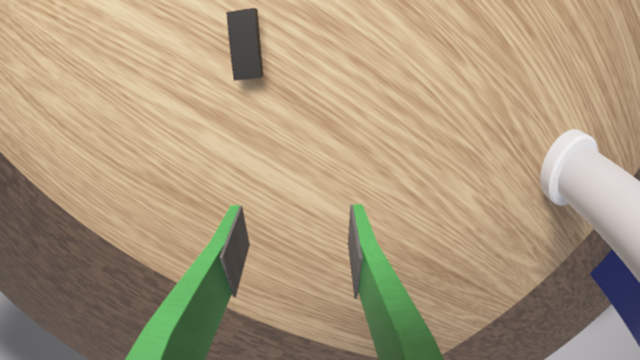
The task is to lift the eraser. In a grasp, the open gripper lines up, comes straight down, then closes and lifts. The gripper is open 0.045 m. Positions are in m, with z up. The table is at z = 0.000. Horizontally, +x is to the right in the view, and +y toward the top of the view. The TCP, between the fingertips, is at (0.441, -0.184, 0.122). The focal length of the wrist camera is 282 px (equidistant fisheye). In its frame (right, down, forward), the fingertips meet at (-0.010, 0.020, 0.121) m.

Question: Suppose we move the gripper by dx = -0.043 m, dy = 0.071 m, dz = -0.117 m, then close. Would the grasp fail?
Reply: No.

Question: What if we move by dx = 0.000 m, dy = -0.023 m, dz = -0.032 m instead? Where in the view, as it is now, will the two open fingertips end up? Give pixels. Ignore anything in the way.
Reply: (263, 224) and (341, 223)

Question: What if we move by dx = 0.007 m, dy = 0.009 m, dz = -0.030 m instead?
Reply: (268, 176) and (356, 175)

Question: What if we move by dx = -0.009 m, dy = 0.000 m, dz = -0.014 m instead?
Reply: (235, 208) and (328, 208)

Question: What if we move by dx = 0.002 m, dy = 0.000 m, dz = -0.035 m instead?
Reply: (263, 186) and (346, 185)
